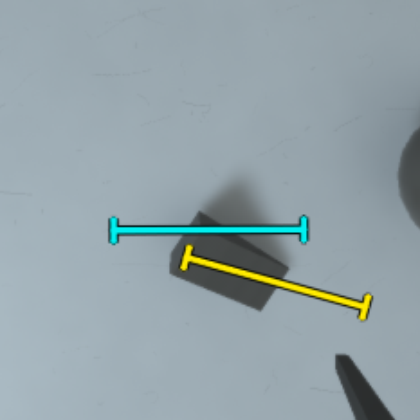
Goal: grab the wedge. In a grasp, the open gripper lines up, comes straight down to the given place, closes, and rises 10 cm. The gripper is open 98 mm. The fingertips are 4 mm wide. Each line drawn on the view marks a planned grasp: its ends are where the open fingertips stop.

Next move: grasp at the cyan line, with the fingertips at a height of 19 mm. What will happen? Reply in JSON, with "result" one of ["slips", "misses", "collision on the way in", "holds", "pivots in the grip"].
{"result": "slips"}
